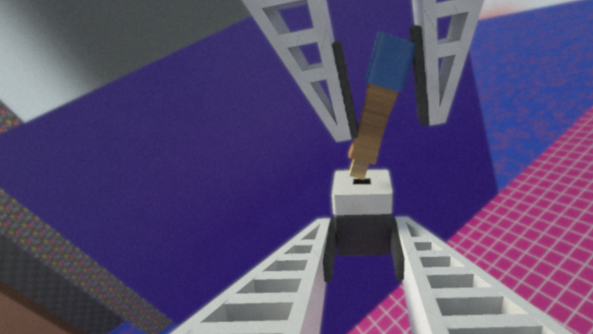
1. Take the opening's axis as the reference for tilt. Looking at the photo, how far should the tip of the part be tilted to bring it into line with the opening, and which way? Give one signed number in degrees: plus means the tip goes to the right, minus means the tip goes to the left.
17°
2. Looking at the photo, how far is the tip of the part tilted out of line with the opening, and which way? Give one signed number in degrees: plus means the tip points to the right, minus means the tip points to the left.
-17°
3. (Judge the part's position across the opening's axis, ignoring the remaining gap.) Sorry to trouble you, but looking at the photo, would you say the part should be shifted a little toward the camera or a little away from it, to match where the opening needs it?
away
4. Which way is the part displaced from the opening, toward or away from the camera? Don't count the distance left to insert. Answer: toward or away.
toward
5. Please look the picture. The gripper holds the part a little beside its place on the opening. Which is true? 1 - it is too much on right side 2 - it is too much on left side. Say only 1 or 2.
2
